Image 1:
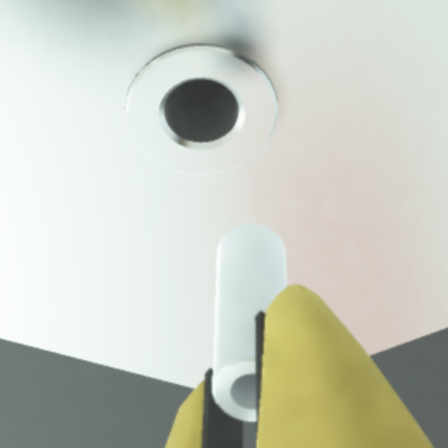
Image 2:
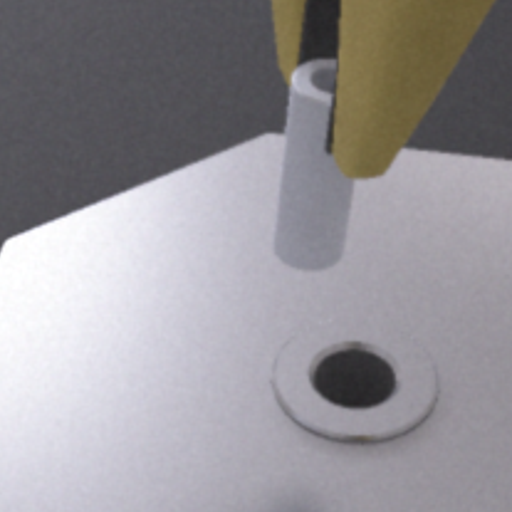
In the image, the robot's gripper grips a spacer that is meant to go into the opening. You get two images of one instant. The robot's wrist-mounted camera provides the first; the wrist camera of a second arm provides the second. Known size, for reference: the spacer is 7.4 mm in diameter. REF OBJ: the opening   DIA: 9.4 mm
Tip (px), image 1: [251, 252]
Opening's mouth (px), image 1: [201, 114]
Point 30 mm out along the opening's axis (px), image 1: [202, 280]
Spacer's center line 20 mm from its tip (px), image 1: [252, 384]
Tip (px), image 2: [307, 246]
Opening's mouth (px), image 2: [355, 374]
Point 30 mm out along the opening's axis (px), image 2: [371, 168]
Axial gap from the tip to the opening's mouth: 21 mm
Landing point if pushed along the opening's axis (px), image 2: [301, 388]
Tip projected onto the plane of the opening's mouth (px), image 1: [244, 139]

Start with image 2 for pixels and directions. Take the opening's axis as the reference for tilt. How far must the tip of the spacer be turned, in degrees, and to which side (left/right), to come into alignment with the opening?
4 degrees, right

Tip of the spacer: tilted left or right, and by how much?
Left by 4°

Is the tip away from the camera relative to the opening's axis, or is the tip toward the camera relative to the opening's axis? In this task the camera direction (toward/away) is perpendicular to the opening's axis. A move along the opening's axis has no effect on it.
Toward

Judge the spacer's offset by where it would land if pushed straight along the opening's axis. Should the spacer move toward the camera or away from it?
away

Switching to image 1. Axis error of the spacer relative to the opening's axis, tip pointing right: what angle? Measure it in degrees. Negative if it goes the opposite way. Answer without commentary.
+2
